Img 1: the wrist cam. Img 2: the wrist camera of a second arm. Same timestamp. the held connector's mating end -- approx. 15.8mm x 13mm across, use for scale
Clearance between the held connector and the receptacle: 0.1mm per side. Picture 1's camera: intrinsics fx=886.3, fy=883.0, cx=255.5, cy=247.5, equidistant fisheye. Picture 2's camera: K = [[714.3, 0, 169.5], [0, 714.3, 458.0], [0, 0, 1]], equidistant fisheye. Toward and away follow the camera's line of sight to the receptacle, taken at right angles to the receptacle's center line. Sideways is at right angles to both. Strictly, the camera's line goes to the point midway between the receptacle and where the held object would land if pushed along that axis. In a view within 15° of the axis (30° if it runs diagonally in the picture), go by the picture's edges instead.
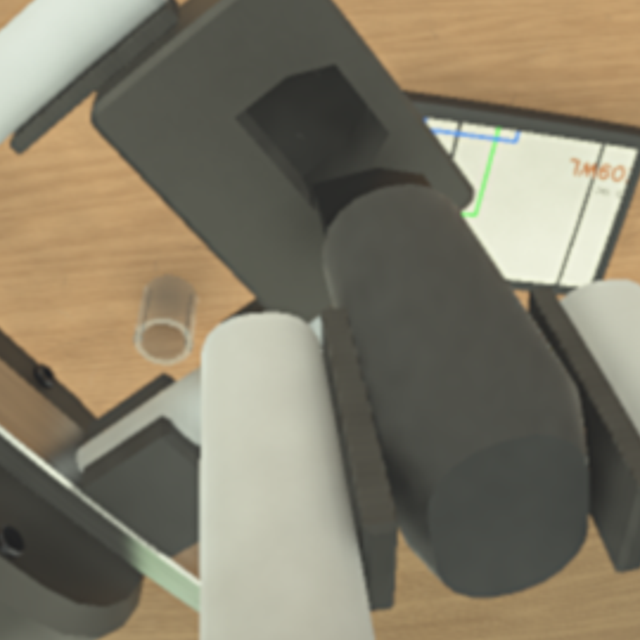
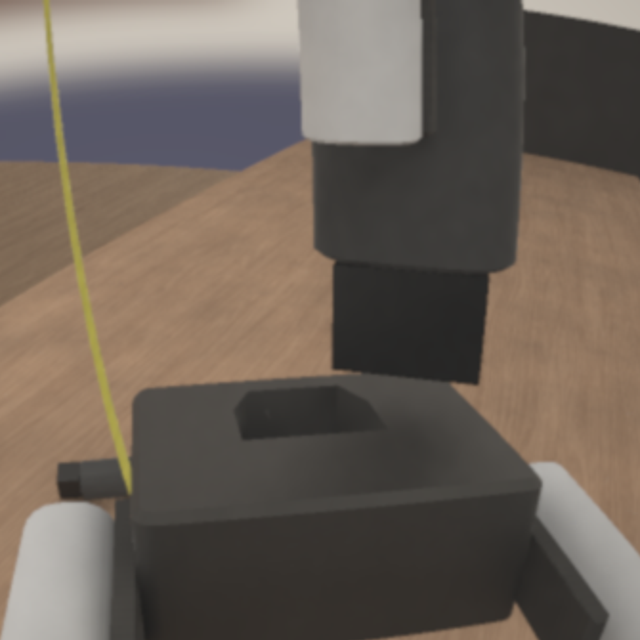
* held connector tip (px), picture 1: [378, 228]
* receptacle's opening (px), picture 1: [319, 132]
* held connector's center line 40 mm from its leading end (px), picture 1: [476, 443]
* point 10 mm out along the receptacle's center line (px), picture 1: [333, 162]
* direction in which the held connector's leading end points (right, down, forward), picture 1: [-0.08, -0.45, 0.89]
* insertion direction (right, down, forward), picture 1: [-0.09, -0.44, 0.89]
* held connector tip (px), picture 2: [409, 357]
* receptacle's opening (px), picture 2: [304, 409]
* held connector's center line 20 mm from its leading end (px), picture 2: [416, 178]
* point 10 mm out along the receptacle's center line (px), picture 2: [304, 325]
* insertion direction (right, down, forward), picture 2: [0.07, 0.88, 0.46]
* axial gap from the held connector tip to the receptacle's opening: 6 mm
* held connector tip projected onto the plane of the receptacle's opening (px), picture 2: [405, 407]
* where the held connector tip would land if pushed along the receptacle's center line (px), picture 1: [367, 207]
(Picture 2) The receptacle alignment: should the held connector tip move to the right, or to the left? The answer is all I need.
left
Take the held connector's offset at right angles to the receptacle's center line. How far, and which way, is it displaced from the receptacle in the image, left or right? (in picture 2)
12 mm right
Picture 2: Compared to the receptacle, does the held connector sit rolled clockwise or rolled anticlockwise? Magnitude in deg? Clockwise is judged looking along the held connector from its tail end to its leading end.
clockwise, 24°
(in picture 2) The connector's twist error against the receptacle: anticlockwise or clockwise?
The twist error is clockwise.
